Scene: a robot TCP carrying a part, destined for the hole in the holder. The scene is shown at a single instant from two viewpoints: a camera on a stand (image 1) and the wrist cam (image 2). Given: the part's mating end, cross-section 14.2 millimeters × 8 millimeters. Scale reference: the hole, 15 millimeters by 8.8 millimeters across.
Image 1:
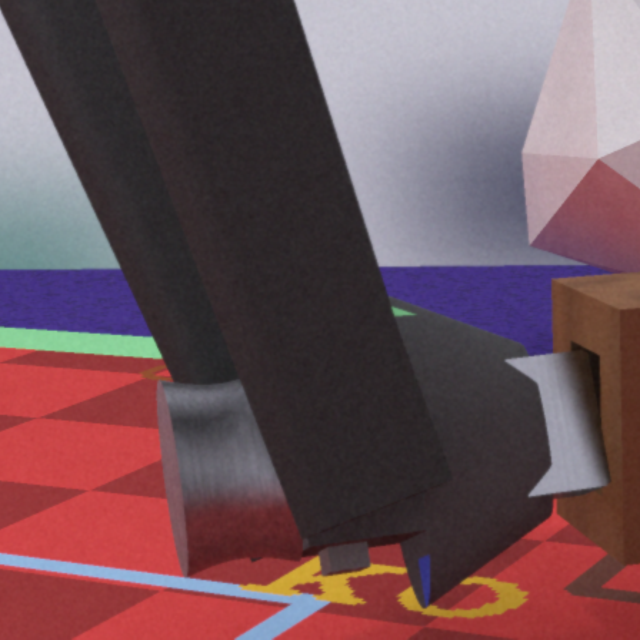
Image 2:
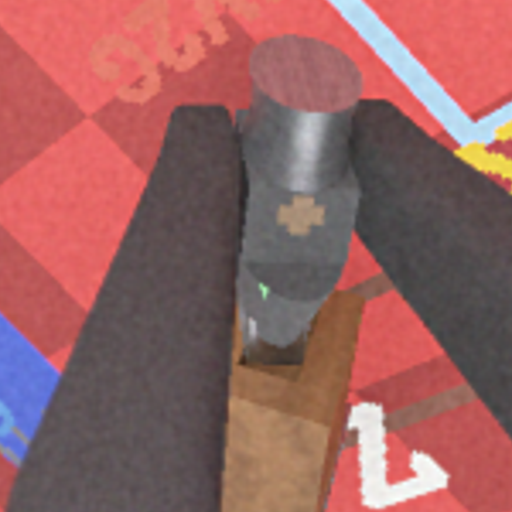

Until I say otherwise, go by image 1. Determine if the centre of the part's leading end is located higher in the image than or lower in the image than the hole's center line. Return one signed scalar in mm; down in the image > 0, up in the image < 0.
0.6
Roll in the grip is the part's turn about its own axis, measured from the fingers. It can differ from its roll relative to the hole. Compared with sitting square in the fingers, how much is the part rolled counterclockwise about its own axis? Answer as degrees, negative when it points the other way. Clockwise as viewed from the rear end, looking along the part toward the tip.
0
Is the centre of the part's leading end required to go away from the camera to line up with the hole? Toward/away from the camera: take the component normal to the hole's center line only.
yes
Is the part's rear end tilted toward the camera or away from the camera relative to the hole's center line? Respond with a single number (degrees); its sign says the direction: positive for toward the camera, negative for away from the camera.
-1
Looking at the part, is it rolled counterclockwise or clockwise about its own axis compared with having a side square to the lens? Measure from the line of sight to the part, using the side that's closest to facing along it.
counterclockwise
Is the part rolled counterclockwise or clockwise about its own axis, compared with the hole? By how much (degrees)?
counterclockwise, 22°
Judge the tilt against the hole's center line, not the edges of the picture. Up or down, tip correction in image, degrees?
Down 2°
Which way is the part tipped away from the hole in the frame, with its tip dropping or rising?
rising
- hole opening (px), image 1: (586, 417)
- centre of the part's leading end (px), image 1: (588, 422)
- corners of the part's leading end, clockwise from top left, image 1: (567, 366), (587, 352), (611, 481), (589, 490)
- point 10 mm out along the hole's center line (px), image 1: (495, 426)
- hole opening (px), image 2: (280, 337)
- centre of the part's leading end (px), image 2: (267, 330)
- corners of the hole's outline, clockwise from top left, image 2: (264, 295), (320, 311), (297, 383), (236, 364)
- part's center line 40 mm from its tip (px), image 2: (301, 99)
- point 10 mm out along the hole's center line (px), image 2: (286, 286)
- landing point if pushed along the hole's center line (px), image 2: (267, 332)
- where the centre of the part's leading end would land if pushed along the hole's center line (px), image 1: (592, 422)
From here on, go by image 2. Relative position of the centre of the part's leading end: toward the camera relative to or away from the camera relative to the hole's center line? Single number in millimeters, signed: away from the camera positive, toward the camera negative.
0.4
